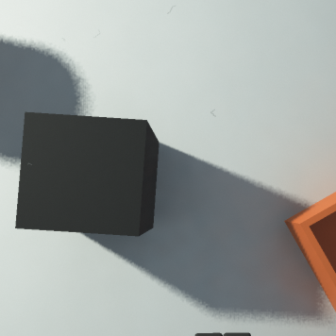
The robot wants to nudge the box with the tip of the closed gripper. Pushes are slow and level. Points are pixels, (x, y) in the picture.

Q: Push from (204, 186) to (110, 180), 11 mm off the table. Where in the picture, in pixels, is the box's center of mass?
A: (98, 178)

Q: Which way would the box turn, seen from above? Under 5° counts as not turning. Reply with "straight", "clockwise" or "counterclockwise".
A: straight
